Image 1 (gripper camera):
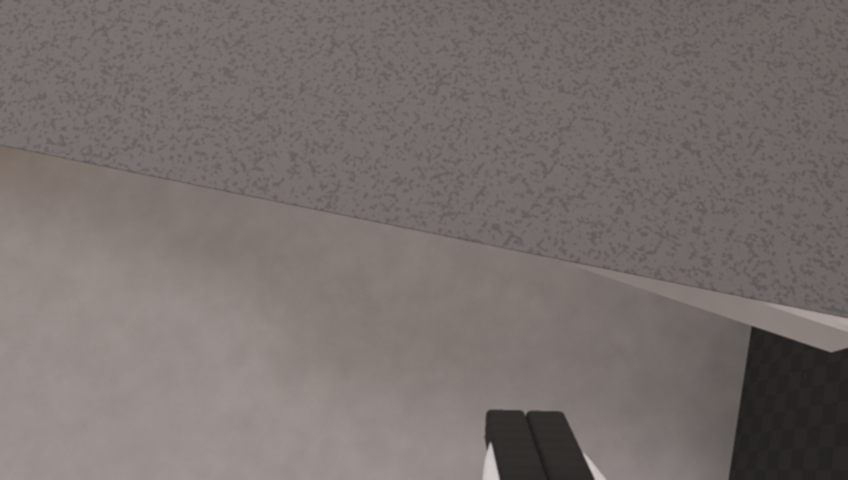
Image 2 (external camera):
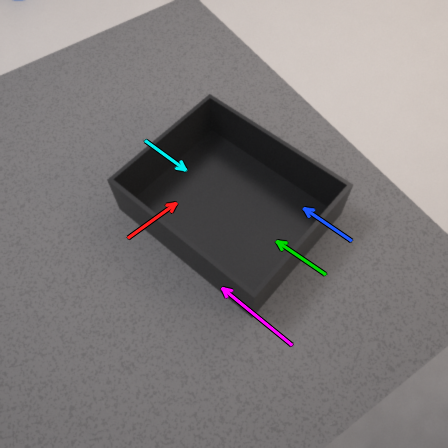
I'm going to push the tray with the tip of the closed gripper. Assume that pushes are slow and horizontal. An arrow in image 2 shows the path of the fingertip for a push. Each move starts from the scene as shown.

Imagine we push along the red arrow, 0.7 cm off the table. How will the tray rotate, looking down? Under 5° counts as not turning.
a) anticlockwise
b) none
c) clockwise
c

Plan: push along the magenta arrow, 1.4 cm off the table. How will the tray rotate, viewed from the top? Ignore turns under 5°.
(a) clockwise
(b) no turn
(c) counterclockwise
a

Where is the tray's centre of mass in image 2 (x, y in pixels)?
[229, 202]
